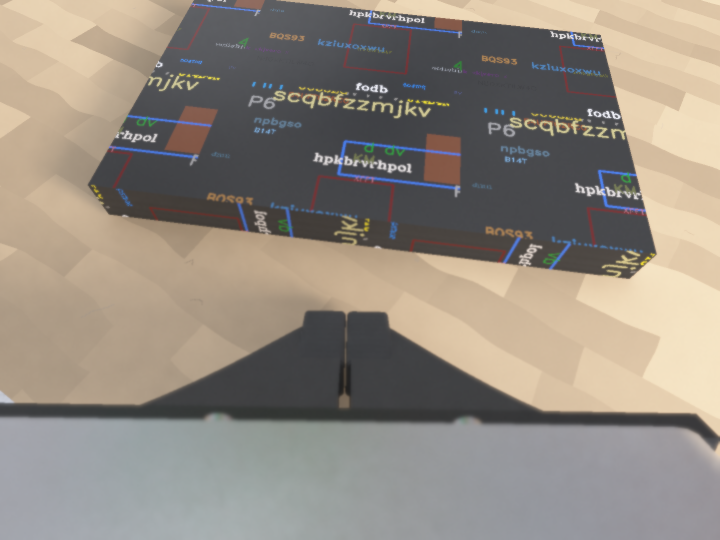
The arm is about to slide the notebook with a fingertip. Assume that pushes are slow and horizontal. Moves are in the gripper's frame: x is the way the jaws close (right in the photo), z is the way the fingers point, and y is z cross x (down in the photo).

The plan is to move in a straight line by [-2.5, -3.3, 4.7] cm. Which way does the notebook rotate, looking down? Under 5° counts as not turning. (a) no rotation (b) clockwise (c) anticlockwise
b

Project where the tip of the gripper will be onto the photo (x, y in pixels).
[268, 152]

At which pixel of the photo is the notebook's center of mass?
[382, 114]
